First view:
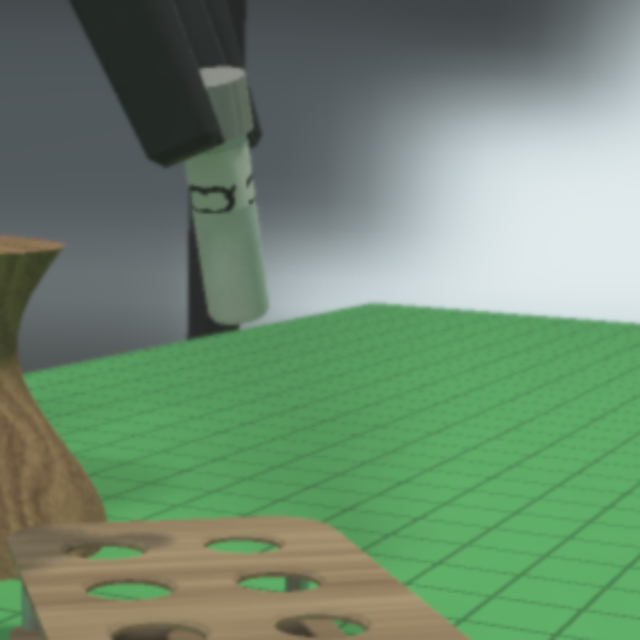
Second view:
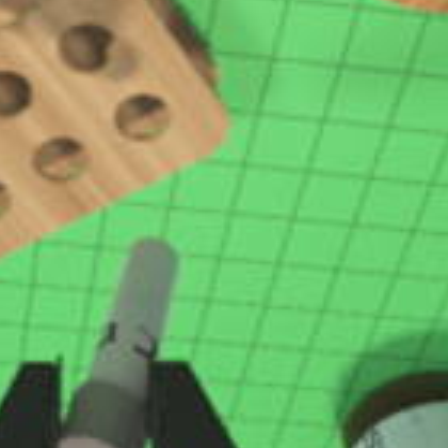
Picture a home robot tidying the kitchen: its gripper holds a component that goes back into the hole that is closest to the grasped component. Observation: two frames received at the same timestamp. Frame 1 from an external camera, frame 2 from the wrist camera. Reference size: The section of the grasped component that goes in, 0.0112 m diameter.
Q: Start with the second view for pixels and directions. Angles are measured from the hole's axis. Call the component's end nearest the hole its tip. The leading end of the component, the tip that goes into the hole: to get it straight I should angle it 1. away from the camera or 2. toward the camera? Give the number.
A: 2
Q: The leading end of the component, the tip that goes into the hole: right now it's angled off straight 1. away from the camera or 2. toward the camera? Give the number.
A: 1
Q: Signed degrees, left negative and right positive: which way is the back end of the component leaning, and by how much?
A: -17°
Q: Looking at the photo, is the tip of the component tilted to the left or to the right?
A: To the right.
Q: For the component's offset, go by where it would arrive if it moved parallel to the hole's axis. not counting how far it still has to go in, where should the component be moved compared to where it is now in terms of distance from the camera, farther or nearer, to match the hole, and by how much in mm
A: farther, 1 mm
